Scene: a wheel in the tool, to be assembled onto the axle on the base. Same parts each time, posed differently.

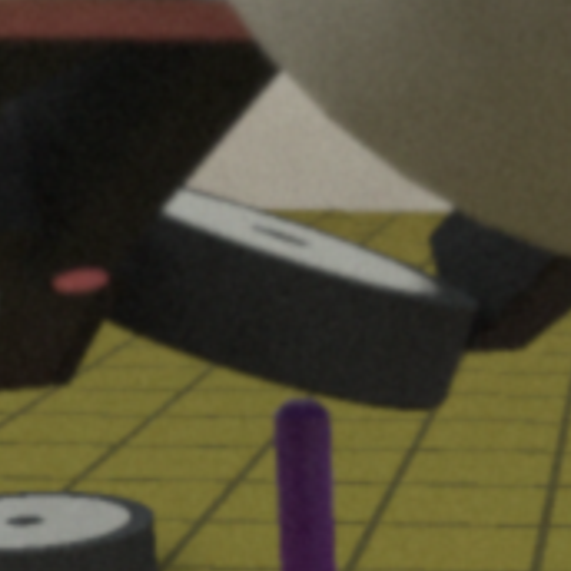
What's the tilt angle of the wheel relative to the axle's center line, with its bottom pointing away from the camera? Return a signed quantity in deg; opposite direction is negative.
0
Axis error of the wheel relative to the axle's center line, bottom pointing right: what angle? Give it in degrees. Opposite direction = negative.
-19
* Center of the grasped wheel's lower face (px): (249, 342)
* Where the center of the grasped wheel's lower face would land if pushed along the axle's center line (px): (252, 412)
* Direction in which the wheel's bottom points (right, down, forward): [-0.33, 0.91, 0.24]

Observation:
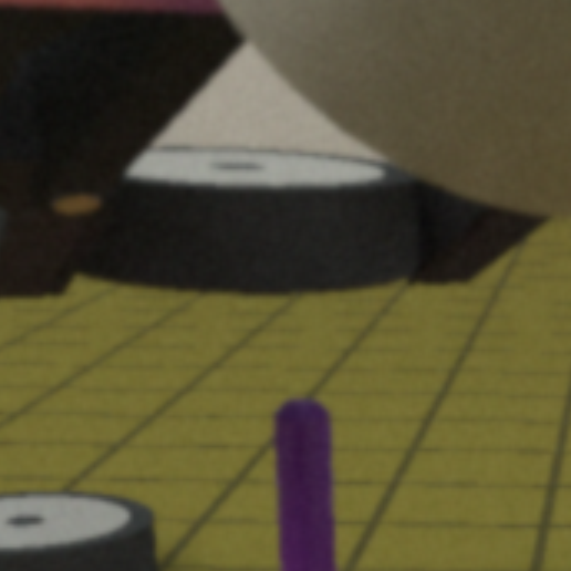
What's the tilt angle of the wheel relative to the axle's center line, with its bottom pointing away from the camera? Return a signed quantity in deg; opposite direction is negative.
2
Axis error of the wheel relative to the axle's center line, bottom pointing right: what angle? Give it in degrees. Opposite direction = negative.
-2
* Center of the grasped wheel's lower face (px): (238, 265)
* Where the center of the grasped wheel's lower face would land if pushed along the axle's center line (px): (243, 358)
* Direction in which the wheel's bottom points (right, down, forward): [-0.06, 0.94, 0.34]

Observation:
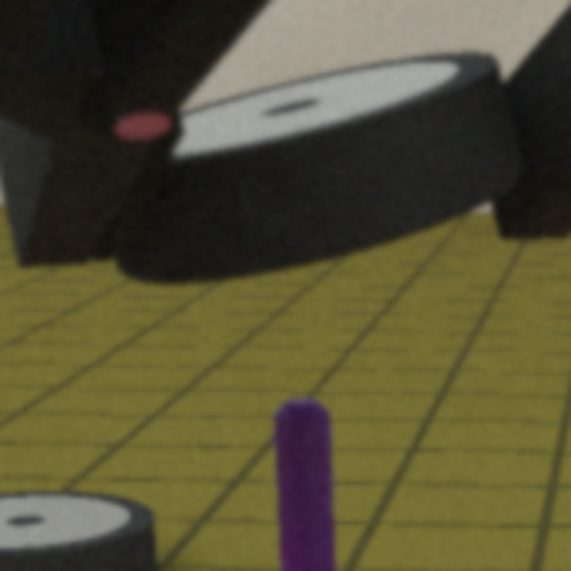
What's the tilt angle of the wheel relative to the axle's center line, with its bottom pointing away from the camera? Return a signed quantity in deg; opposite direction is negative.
5
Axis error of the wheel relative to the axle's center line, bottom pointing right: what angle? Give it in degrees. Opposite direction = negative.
14
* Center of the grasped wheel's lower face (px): (322, 219)
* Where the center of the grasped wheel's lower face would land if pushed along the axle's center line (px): (329, 412)
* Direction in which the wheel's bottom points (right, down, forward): [0.21, 0.88, 0.42]

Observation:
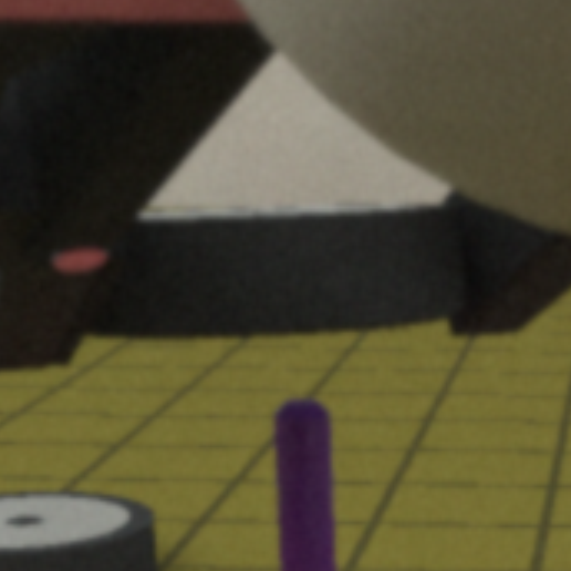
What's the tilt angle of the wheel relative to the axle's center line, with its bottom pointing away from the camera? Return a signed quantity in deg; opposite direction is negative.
-4
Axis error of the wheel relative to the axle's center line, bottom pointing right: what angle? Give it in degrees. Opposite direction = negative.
2
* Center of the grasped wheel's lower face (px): (264, 321)
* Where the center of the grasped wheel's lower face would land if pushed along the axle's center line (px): (268, 402)
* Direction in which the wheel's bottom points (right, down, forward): [0.03, 0.97, 0.25]

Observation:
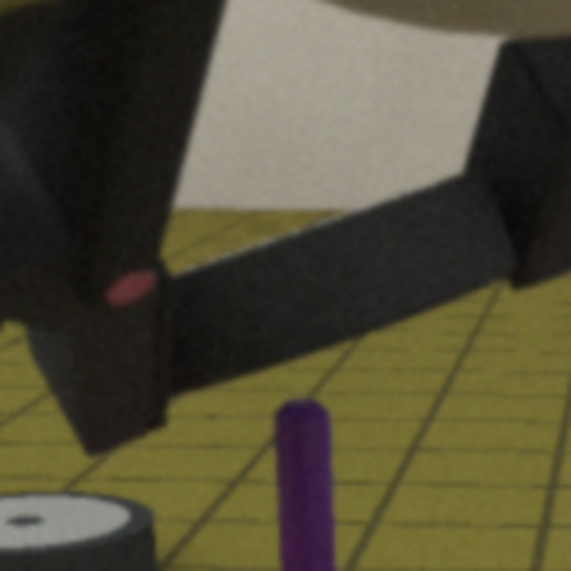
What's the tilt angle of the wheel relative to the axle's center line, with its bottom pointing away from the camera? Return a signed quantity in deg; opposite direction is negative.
-6
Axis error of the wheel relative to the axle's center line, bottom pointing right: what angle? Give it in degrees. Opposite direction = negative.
19
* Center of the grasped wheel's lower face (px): (333, 333)
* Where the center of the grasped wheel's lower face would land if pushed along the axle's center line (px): (336, 397)
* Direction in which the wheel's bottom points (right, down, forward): [0.32, 0.91, 0.26]

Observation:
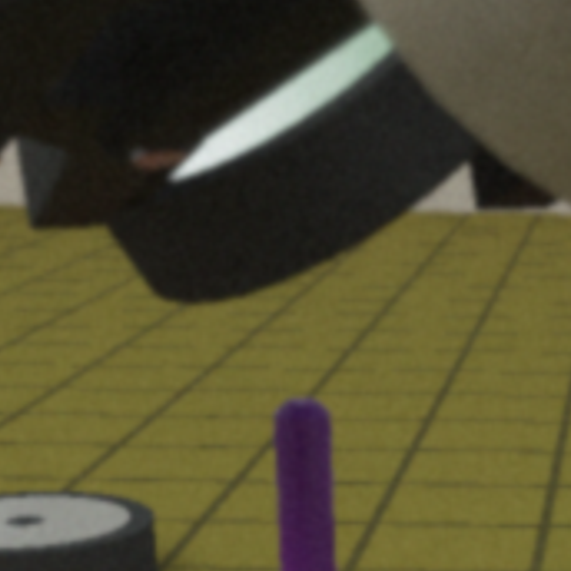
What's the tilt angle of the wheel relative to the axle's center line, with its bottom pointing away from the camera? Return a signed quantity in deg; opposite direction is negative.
15
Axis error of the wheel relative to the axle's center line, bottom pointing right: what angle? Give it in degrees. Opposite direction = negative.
30
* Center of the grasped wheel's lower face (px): (333, 178)
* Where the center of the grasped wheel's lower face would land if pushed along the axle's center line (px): (341, 420)
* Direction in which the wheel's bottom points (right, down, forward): [0.44, 0.71, 0.55]

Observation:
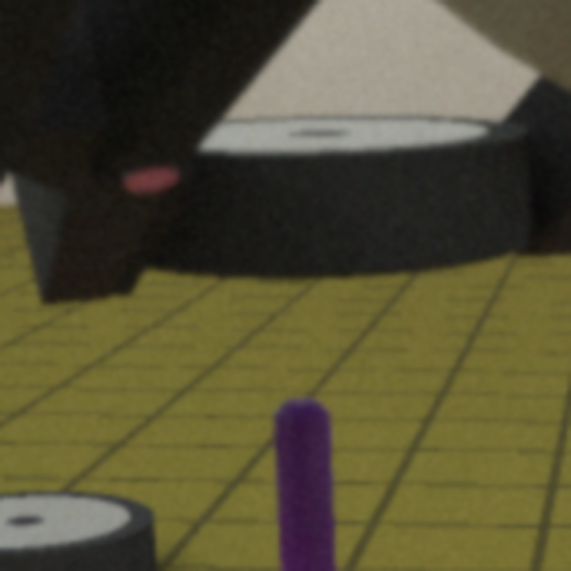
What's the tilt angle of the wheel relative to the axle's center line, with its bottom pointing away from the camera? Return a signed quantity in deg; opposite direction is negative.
1
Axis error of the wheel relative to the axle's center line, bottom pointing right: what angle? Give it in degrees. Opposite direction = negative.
2
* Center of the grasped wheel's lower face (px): (326, 247)
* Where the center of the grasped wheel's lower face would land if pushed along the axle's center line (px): (332, 409)
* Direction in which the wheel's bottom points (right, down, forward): [0.01, 0.94, 0.35]

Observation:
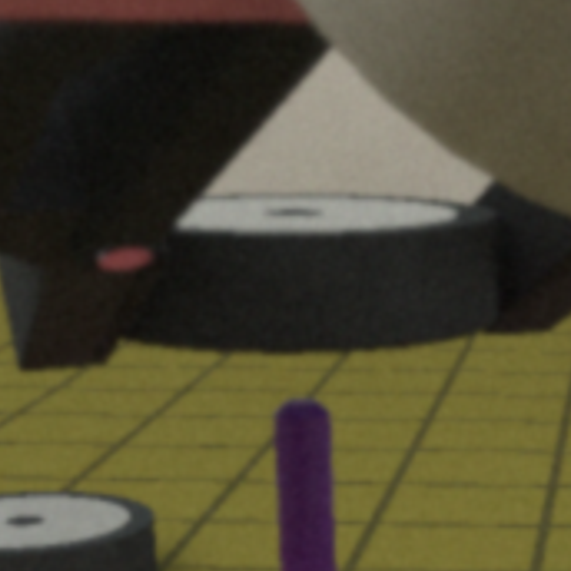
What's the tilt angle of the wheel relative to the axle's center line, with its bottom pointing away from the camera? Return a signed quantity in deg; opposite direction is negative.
0
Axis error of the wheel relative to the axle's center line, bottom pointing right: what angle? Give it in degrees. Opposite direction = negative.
0
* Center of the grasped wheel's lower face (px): (298, 321)
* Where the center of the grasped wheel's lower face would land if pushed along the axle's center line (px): (301, 401)
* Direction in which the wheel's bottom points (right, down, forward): [-0.01, 0.95, 0.32]
